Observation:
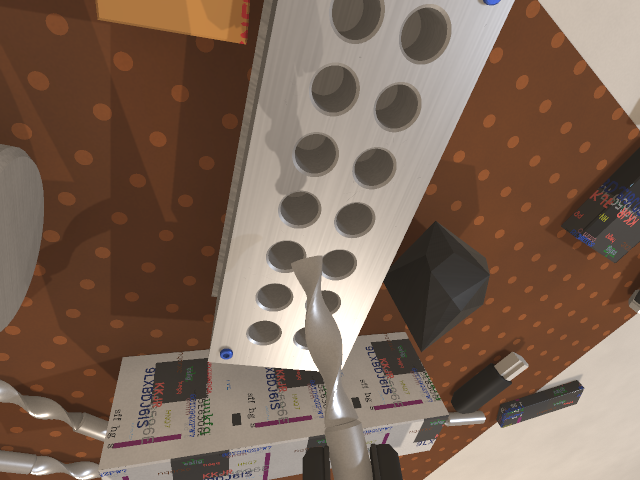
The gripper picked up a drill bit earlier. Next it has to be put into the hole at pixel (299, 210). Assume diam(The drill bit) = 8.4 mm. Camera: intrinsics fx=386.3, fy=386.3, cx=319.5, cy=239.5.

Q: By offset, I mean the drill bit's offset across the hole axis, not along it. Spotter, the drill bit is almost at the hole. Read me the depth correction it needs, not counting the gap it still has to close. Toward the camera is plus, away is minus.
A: +8 mm
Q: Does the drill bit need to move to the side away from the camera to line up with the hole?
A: No
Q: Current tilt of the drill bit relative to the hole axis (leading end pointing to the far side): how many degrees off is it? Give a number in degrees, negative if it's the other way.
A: -37
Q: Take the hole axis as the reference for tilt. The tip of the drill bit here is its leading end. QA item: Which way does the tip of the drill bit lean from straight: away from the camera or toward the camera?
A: The tip leans 37° toward the camera.
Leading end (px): (306, 260)
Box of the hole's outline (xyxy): [280, 192, 318, 226]
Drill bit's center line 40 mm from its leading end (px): (343, 430)
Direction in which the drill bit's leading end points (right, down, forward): [-0.22, -0.92, 0.32]
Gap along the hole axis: 12 mm
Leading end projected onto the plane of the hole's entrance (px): (302, 235)
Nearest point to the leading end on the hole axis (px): (303, 233)
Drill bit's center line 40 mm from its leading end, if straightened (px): (328, 401)
